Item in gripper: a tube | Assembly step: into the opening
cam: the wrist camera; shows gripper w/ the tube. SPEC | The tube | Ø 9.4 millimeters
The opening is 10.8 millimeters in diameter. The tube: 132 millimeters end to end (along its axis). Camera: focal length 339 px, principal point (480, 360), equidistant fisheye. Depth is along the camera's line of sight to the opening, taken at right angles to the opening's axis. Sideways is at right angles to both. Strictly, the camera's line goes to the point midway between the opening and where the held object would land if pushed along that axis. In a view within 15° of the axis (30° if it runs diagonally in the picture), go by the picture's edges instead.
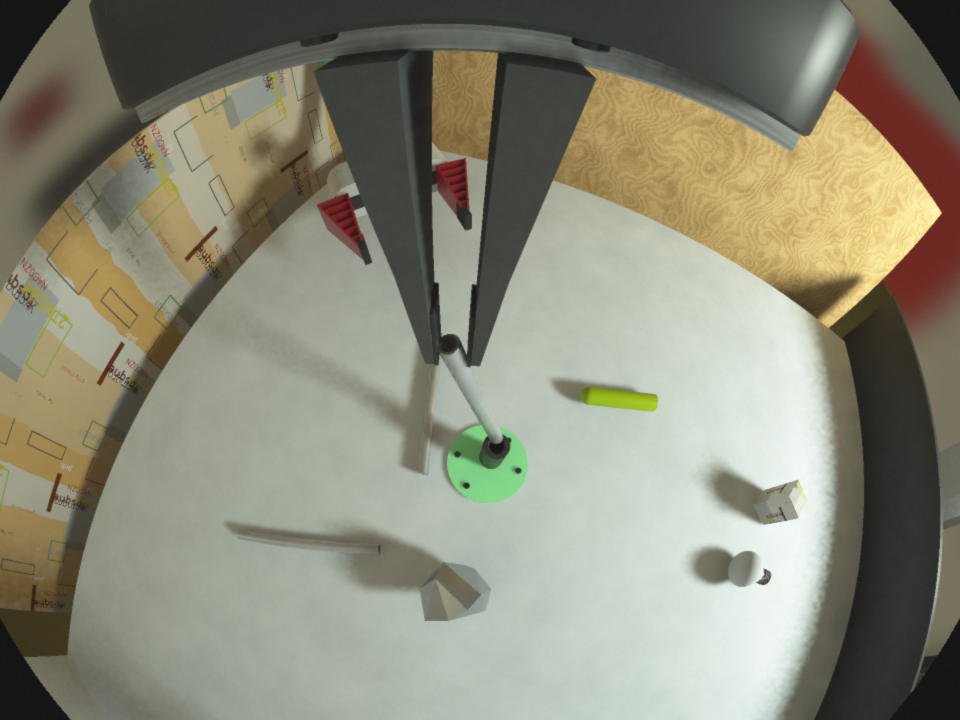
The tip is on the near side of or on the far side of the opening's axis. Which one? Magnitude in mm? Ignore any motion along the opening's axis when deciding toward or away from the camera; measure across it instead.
far side, 5.2 mm

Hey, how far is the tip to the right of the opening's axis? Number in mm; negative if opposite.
-2.8

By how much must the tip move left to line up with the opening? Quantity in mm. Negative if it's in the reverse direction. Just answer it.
-2.8

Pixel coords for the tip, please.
(496, 437)

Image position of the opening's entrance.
(496, 445)

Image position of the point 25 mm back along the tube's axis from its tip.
(491, 427)

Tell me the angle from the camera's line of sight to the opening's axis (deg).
15 degrees

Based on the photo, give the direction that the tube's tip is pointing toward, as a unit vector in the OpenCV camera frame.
[0.18, 0.46, 0.87]

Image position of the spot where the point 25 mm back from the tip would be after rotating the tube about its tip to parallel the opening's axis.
(500, 427)

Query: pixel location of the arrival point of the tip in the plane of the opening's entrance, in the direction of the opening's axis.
(496, 437)

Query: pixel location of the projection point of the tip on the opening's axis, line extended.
(496, 445)
